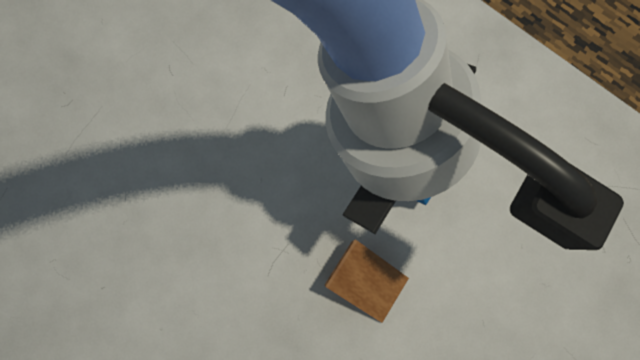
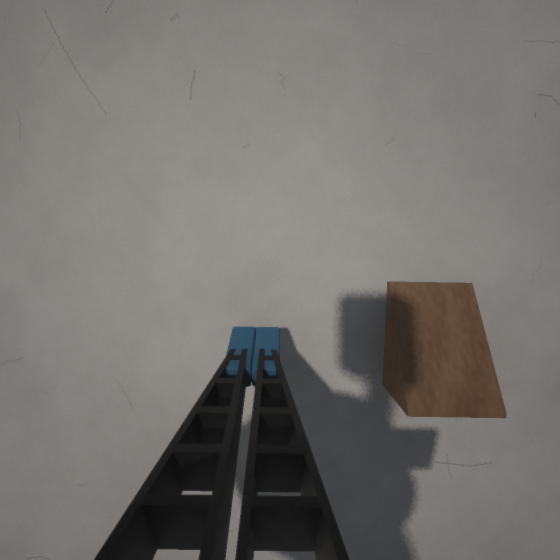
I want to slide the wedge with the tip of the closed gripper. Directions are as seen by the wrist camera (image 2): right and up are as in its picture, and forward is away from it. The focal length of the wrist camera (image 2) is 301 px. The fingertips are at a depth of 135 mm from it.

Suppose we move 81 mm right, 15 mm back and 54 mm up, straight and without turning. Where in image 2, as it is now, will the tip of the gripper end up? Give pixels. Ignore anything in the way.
[457, 207]

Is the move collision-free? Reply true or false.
true
